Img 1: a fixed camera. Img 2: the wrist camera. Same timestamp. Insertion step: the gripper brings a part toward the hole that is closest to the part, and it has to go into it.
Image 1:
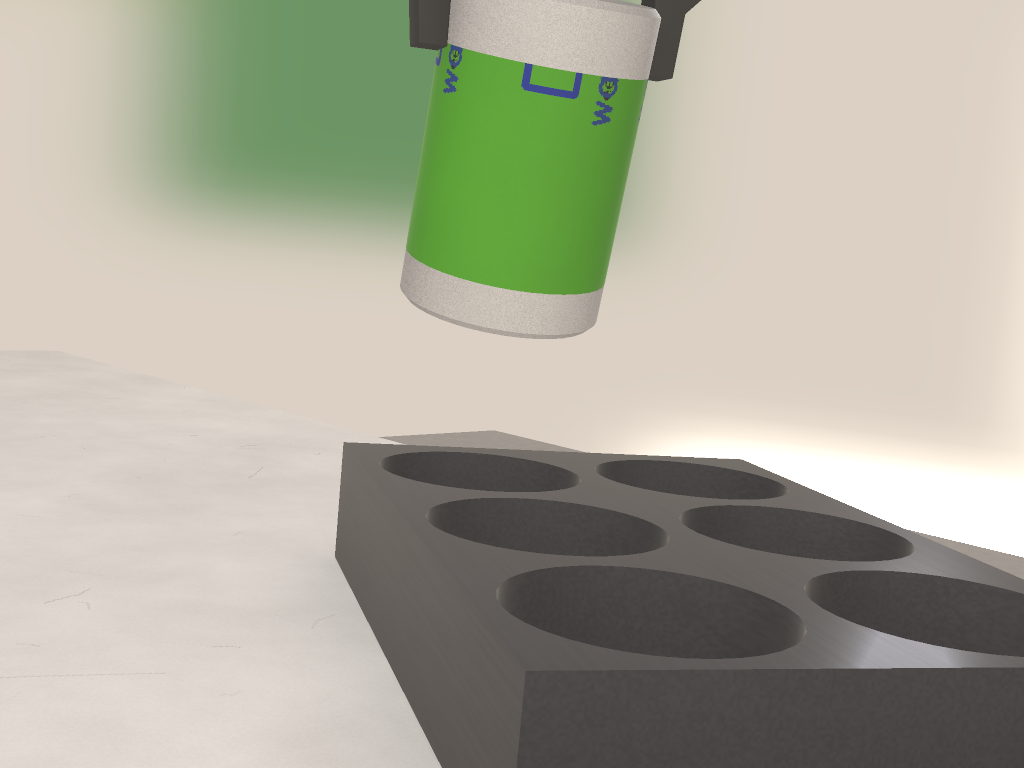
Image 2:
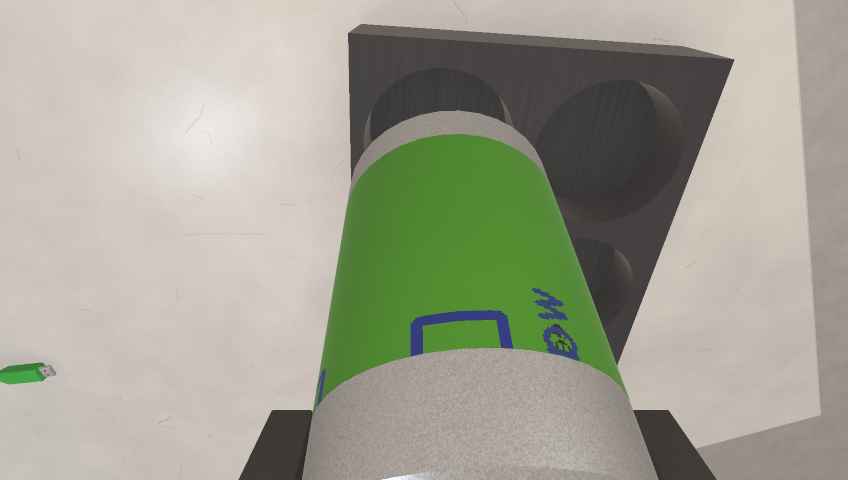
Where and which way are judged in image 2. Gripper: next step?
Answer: Swing the part's back end 14° towards the camera, pivoting on its leading end. Shift the part 1.3 mm left and 0.8 mm away from the camera. Then slide it straight in.
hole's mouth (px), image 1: [480, 470]
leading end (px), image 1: [497, 307]
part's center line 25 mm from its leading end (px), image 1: [512, 226]
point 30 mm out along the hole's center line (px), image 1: [489, 371]
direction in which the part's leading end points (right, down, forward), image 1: [-0.18, 0.93, 0.32]
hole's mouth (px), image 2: [439, 147]
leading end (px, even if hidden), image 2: [447, 195]
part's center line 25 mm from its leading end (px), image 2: [452, 253]
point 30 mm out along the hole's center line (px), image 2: [441, 175]
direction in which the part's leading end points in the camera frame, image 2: [-0.02, -0.69, 0.72]
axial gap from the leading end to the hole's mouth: 49.2 mm
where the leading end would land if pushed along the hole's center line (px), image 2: [441, 145]
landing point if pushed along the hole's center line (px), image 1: [483, 469]
